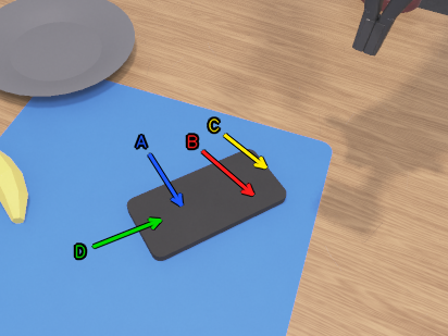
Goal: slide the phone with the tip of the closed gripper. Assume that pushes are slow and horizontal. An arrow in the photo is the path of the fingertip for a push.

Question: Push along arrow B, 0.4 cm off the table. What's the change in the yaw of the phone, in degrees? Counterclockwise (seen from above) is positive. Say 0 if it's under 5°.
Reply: -37
